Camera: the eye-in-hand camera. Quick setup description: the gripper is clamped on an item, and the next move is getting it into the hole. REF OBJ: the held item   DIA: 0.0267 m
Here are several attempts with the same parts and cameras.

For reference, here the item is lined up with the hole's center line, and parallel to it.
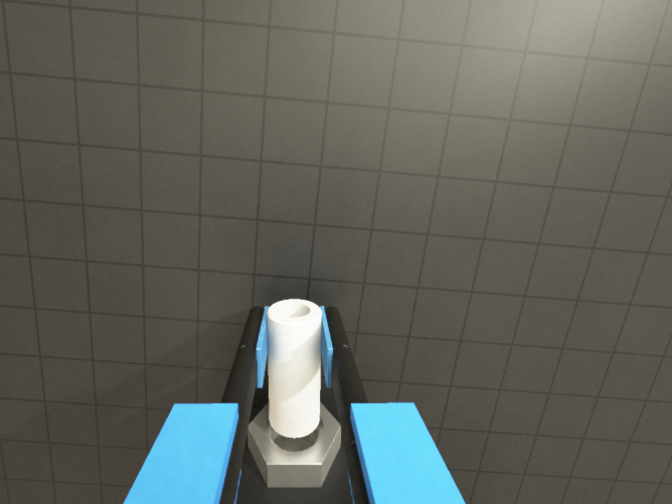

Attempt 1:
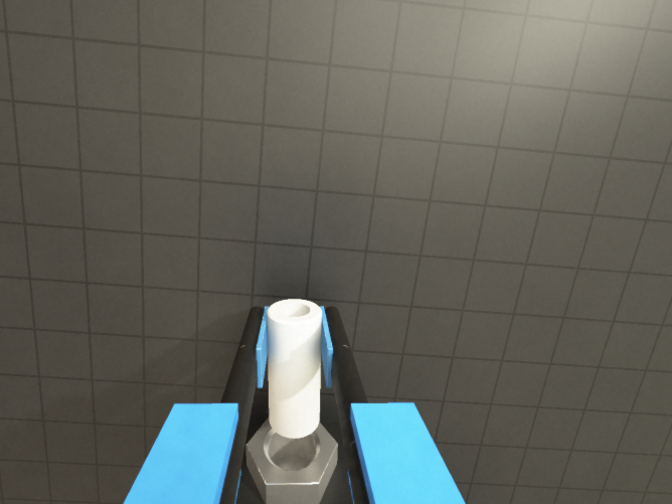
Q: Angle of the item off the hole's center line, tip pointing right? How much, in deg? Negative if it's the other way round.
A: 0
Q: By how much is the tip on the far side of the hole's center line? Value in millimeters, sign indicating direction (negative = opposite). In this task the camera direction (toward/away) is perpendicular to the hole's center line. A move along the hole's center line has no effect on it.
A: -1.6
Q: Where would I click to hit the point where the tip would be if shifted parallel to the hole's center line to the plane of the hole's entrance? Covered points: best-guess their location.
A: [294, 446]
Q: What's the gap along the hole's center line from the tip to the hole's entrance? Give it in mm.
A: 18.7 mm

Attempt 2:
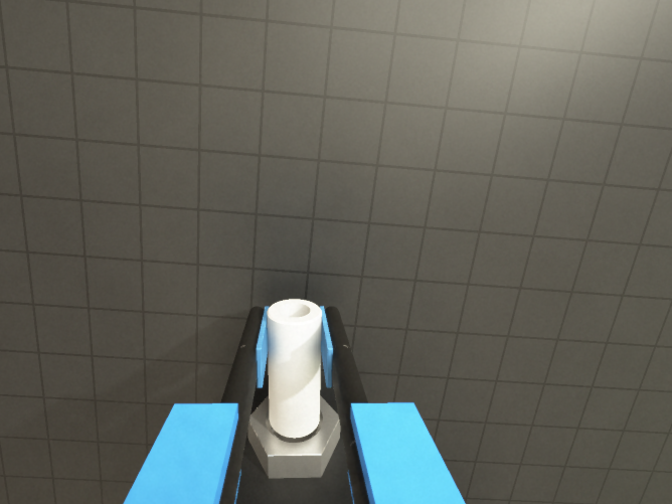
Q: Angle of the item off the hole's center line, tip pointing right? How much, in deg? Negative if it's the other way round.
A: 0
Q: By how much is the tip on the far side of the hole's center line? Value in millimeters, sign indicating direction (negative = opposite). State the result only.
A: -2.0
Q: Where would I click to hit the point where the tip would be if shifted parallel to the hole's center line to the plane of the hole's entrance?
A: [294, 420]
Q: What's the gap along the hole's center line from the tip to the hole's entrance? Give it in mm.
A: 2.8 mm

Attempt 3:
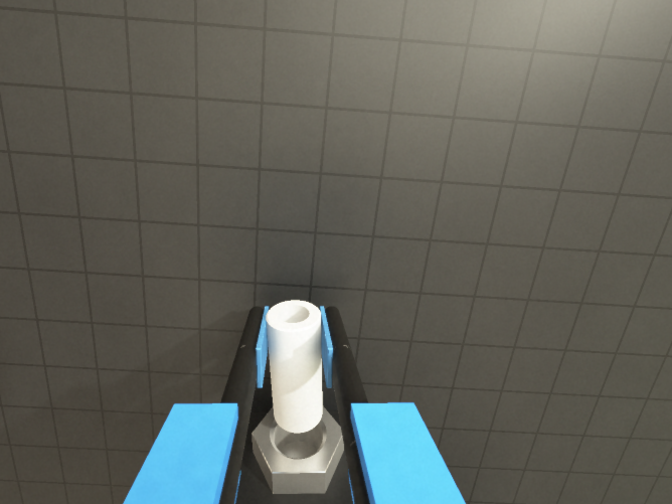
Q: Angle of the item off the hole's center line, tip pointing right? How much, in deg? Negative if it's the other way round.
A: 1
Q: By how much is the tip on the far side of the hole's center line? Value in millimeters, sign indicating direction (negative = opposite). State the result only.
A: 4.4
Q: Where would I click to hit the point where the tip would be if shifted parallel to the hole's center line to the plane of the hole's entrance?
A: [298, 424]
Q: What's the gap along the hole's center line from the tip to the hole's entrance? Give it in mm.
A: 9.7 mm

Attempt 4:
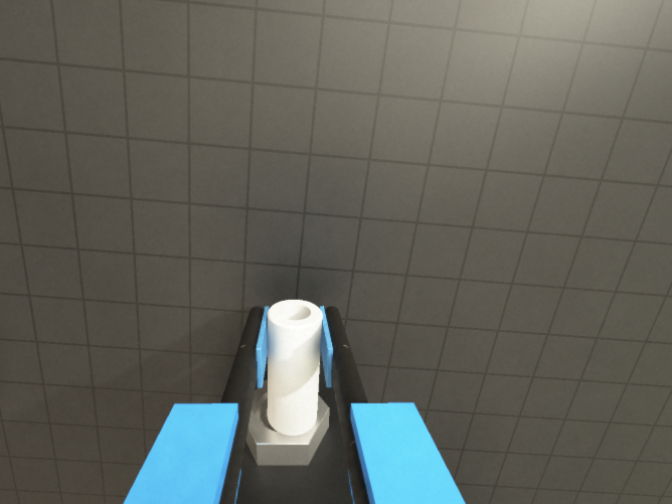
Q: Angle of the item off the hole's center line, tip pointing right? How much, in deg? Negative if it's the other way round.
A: -1
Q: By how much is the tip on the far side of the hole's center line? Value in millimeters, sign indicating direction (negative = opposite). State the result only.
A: -4.5
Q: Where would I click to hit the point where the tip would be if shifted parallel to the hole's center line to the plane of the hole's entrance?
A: [292, 414]
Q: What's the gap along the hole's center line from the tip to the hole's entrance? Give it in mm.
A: 0.5 mm
